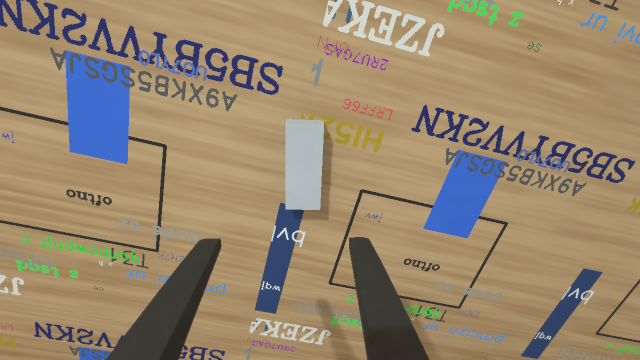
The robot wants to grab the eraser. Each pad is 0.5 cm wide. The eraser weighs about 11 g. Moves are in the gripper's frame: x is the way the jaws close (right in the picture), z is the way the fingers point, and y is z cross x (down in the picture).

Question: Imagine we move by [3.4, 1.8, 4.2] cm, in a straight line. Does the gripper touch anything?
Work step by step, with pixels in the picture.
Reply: Path of the gripper's tip: [285, 241] to [358, 222]
Height above the table: 8.9 cm to 4.7 cm
Nothing is in the way.
Answer: No.
